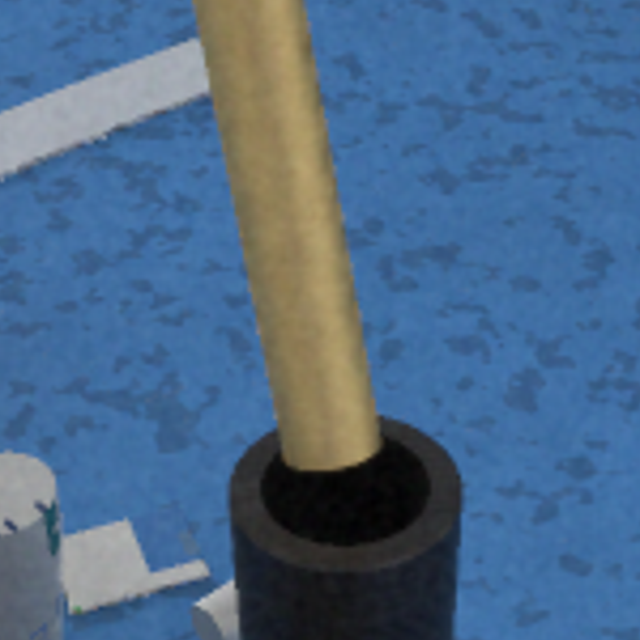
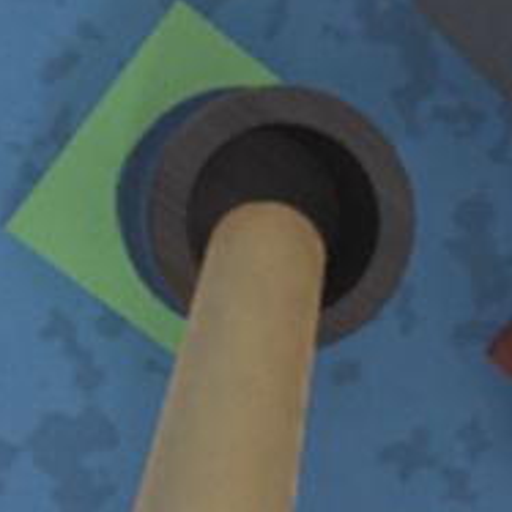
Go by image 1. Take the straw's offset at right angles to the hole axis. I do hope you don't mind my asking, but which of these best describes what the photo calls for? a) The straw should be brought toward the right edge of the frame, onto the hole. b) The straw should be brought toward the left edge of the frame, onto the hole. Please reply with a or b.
a
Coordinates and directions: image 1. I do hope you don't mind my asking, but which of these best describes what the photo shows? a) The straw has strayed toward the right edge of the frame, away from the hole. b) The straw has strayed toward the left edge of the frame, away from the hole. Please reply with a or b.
b
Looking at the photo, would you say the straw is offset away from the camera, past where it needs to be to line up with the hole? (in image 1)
Yes
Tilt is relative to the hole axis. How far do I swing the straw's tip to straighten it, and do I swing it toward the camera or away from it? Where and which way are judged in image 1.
19.9°, away from the camera
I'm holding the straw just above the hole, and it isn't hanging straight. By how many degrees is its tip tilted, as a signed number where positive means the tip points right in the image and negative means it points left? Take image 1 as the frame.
8.8°
